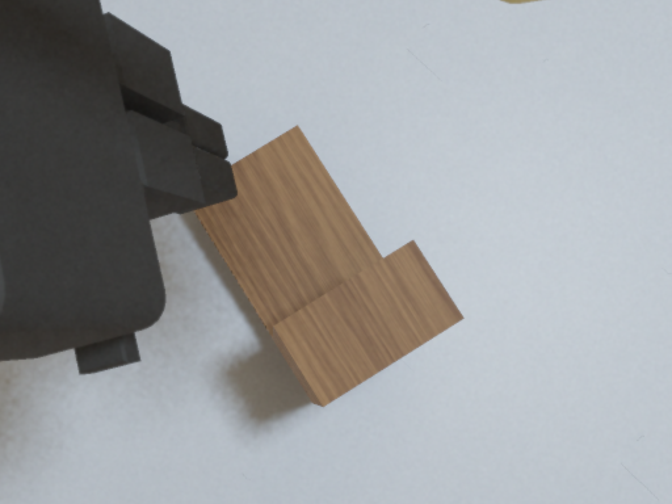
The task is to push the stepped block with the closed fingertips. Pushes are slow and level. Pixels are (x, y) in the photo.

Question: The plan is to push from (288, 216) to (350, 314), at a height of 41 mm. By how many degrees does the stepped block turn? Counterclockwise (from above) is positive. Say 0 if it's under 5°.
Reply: 0
